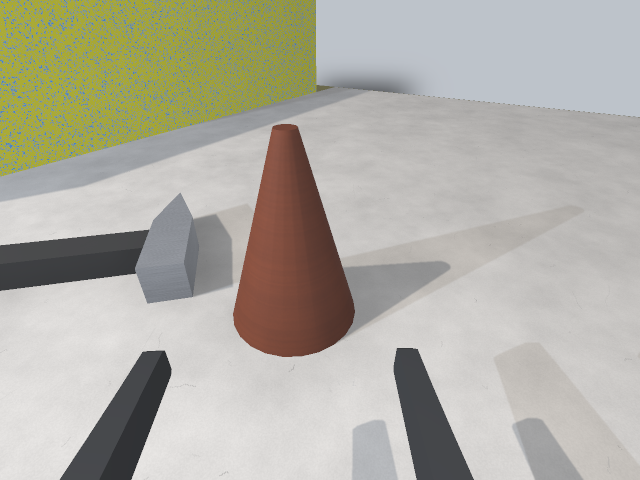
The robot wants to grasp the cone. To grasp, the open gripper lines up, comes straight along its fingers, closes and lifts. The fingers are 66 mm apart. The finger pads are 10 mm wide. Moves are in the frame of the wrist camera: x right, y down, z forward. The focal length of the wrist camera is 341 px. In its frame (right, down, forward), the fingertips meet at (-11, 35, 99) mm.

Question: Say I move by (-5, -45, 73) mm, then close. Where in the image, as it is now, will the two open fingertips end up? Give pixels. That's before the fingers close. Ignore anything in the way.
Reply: (222, 220) and (353, 219)

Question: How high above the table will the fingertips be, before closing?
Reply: 75 mm

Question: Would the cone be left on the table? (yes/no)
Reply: yes
